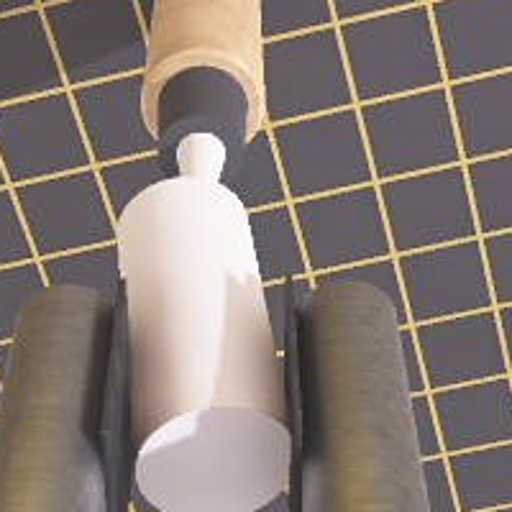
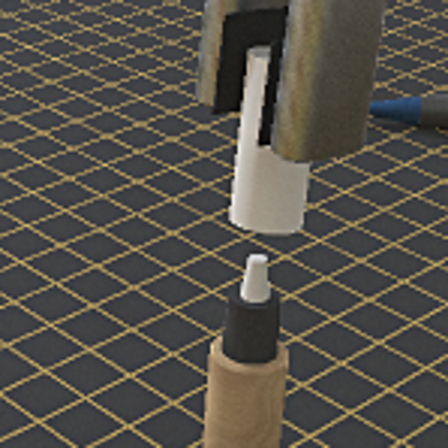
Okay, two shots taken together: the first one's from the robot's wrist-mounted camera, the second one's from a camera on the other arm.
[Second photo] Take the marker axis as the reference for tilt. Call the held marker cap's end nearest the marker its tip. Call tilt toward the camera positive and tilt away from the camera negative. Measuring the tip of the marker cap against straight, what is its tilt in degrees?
+10°

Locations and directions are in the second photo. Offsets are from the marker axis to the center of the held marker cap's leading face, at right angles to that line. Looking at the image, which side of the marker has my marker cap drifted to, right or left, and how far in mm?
Right, 1 mm

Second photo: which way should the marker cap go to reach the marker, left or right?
left

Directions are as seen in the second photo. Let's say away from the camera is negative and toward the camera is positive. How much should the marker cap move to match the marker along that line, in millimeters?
-1 mm

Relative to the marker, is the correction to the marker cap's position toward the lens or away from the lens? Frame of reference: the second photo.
Away from the lens
